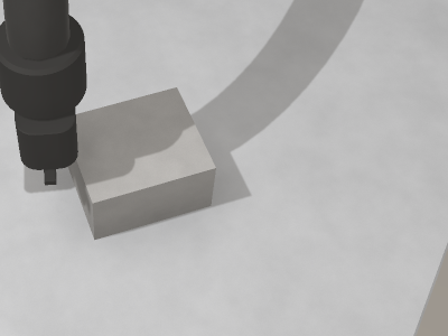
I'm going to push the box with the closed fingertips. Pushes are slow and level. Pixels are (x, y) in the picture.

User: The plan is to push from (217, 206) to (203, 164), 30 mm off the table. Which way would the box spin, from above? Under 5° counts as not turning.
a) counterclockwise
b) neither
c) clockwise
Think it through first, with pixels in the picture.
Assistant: In the picture, it goes mostly up.
The center of mass is at (136, 162).
The push's line passes right of the center of mass.
Pushing up, right of the center of mass, turns it counterclockwise.
Answer: a
